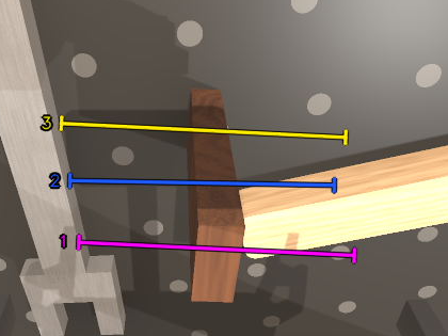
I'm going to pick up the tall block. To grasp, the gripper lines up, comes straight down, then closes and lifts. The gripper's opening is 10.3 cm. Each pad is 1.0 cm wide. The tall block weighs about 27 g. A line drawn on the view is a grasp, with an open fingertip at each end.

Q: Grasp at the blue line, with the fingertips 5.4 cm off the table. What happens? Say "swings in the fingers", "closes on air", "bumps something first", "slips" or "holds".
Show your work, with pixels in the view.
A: Open fingertips: [69, 180] and [334, 185]
Way in: clear.
The fingers overlap it by 4.5 cm from their tips.
Width at the pads: 1.4 cm
Once gripped, the pads press on it head-on.
Weight: about 27 g
Center of mass: [208, 177], 0.0 cm horizontally from the middle of where it's gripped
The pads can hold that.
Answer: holds
